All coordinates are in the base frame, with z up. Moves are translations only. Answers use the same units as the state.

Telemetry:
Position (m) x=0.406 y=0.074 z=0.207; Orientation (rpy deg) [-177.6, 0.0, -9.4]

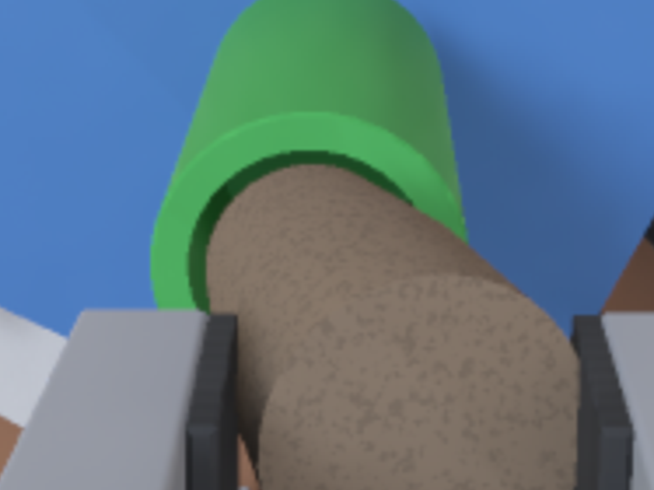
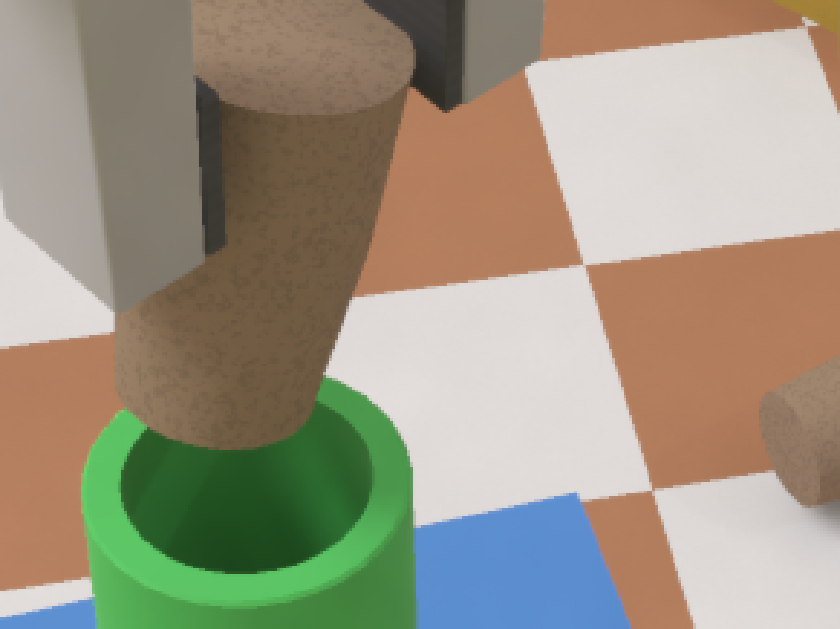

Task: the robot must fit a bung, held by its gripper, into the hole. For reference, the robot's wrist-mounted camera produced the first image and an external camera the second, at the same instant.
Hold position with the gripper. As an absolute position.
x=0.406 y=0.074 z=0.207
